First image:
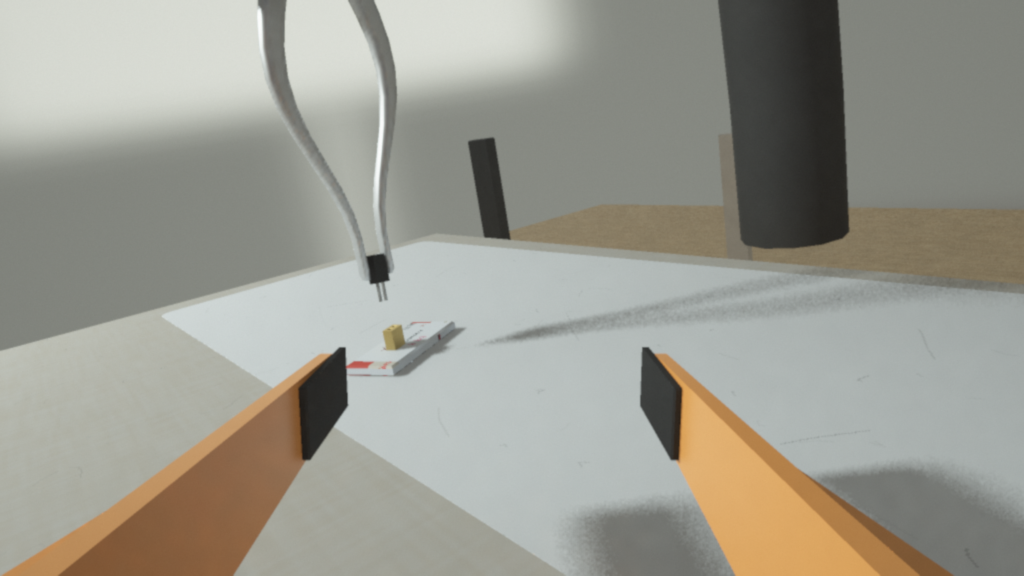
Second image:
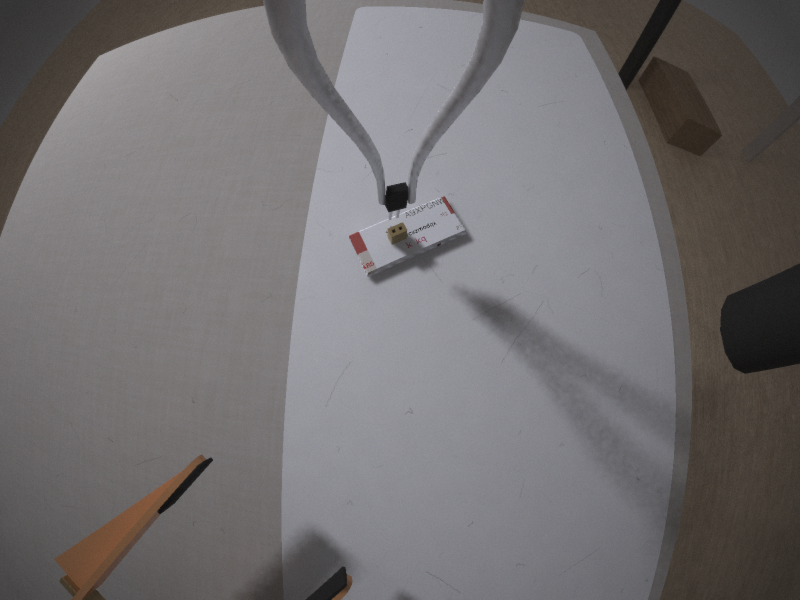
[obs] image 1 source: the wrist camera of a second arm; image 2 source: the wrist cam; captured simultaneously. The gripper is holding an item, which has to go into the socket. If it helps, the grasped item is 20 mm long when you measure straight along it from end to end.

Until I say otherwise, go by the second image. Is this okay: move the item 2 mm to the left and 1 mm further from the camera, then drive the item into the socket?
No. That move goes the wrong way. Swing the item's tail end 6° to the left and 9° nearer to the camera, pivoting on its bottom. Roll it 4° anticlockwise, as seen from its tail end. Shift the item 2 mm to the right and 1 mm further from the camera. Then push it straight in.
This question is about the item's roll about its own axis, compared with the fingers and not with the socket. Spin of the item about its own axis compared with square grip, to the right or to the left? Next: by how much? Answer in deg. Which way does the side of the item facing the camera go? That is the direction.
Hard to tell from this view: probably between 8° right and 36° right. I'd look again from closer, or from another side.
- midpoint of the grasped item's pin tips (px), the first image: [383, 301]
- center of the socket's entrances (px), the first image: [392, 327]
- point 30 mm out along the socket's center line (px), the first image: [377, 260]
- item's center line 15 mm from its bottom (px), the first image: [376, 266]
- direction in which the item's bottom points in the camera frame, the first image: [0.18, 0.98, 0.06]
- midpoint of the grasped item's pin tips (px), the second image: [393, 218]
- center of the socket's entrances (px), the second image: [397, 229]
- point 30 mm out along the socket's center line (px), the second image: [397, 195]
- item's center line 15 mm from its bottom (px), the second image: [397, 195]
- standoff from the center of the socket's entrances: 13 mm
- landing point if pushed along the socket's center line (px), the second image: [393, 230]
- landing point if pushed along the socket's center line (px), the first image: [389, 329]
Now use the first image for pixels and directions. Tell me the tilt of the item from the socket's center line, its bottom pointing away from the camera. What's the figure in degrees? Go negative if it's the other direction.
-11
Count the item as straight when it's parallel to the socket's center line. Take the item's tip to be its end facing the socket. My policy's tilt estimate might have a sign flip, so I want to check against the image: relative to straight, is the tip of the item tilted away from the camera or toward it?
The tip is tilted toward the camera.
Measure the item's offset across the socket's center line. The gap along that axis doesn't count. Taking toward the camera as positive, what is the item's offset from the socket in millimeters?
1 mm
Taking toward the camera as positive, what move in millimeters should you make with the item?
-1 mm
